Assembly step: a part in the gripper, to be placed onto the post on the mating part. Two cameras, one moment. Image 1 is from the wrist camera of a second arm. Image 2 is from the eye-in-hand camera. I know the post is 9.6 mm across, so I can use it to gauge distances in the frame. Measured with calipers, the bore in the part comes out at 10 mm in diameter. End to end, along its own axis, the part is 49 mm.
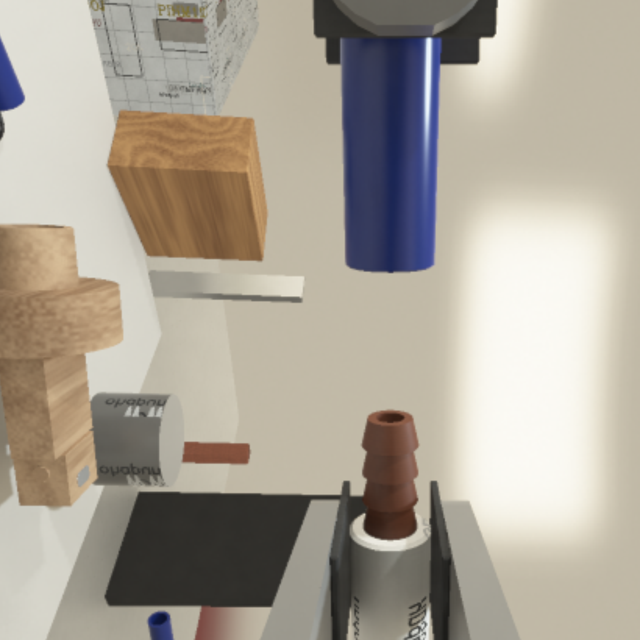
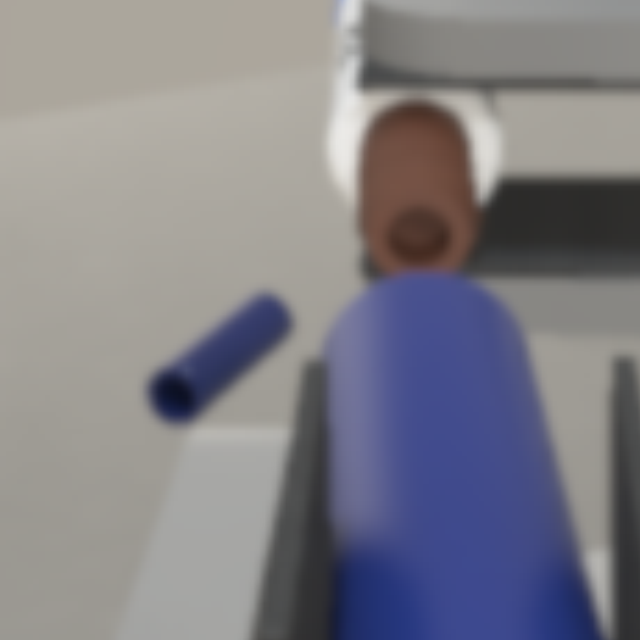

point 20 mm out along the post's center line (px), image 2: (423,341)

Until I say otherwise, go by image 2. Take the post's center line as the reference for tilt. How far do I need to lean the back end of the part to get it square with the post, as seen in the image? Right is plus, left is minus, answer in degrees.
-3°

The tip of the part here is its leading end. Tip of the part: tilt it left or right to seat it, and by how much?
Right by 3°
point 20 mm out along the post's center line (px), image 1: (390,296)
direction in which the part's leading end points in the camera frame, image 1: [0.00, 0.93, 0.37]
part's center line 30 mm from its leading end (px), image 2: (459,601)
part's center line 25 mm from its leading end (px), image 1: (390,81)
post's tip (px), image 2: (418,237)

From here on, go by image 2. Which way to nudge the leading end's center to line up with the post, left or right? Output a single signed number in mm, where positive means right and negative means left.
0
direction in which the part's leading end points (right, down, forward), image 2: [-0.08, -0.28, 0.96]
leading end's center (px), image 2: (424,370)
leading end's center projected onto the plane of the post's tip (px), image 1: (390,417)
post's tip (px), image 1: (390,417)
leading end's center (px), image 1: (390,265)
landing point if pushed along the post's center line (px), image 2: (418,237)

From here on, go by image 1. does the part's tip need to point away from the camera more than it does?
no

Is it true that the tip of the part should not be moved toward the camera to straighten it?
No
